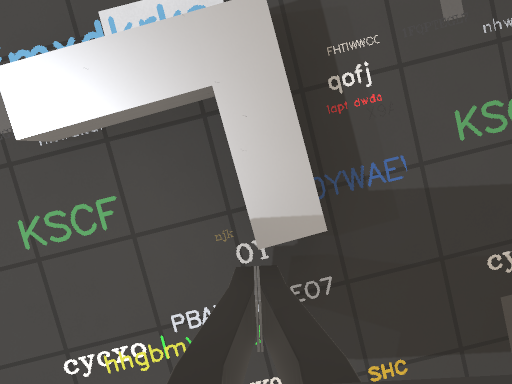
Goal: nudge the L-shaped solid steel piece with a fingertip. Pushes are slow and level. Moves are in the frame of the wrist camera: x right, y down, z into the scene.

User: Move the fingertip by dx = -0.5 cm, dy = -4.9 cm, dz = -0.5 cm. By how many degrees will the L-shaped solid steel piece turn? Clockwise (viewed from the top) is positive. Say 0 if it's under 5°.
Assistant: -15
